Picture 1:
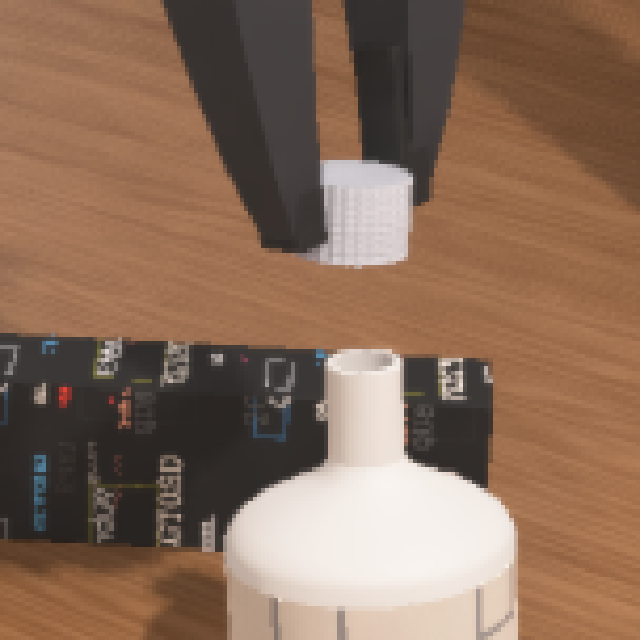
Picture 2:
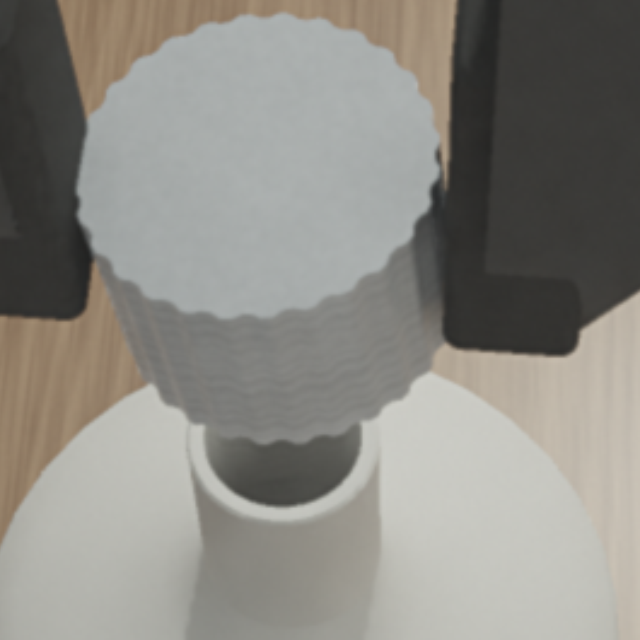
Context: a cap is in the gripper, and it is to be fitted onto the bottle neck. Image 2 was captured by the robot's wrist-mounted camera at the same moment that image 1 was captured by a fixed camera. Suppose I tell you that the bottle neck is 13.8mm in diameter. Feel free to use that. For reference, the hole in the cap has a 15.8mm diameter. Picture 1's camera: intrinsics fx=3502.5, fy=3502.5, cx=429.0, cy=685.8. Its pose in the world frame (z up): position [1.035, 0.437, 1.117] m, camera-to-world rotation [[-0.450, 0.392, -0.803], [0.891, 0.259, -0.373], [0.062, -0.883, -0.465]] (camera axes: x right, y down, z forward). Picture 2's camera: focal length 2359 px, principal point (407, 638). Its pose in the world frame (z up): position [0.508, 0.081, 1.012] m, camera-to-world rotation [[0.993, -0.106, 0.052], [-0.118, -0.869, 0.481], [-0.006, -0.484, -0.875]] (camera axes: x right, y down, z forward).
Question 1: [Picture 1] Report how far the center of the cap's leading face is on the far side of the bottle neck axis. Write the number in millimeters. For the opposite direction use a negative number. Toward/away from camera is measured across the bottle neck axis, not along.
-0.3
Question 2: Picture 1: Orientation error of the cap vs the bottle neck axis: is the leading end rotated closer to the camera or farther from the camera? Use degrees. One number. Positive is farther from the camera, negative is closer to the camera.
-3.7
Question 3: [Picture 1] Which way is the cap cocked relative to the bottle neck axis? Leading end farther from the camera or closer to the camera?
Closer
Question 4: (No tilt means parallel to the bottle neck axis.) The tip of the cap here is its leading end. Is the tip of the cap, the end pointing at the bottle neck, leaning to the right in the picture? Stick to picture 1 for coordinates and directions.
No
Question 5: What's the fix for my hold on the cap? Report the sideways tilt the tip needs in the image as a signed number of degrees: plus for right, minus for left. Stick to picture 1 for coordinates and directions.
4.3°
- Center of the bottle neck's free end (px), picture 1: (363, 361)
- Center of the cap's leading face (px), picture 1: (349, 251)
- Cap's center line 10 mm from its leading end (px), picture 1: (351, 196)
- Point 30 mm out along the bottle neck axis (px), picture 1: (357, 201)
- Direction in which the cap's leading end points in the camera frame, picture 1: [-0.05, 0.93, 0.36]
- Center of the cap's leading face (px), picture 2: (289, 296)
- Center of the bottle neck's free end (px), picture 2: (282, 436)
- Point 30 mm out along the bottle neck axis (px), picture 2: (261, 195)
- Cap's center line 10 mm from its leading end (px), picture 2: (266, 203)
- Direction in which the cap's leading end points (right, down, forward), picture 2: [0.09, 0.42, 0.90]
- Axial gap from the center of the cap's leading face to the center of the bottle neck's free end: 20.9 mm
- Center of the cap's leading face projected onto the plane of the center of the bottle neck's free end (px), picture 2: (301, 452)
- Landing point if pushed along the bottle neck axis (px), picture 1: (353, 362)
